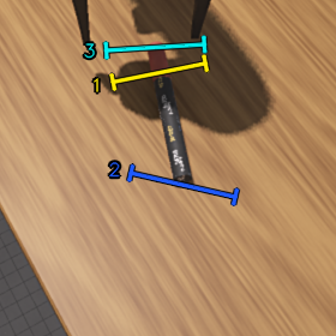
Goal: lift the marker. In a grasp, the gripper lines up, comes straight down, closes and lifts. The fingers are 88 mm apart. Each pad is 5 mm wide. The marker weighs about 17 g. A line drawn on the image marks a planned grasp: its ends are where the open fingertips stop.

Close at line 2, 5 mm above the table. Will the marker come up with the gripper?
No.
